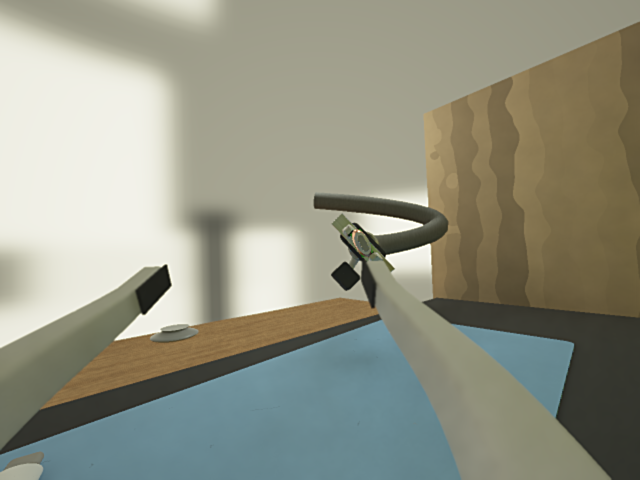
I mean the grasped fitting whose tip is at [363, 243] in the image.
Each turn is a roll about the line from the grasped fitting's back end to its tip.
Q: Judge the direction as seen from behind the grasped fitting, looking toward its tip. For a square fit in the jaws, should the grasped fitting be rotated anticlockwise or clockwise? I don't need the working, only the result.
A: Clockwise
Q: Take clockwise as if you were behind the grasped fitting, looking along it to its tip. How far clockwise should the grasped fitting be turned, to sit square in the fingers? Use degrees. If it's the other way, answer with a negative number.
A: 15
